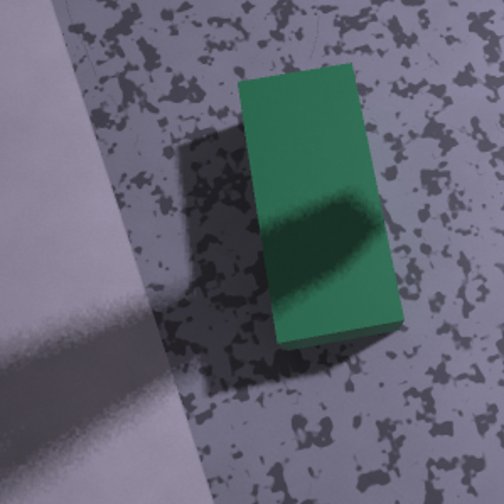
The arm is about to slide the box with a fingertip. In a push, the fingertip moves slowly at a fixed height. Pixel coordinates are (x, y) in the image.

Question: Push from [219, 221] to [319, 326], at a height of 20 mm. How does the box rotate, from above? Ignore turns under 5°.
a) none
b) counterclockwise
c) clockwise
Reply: b
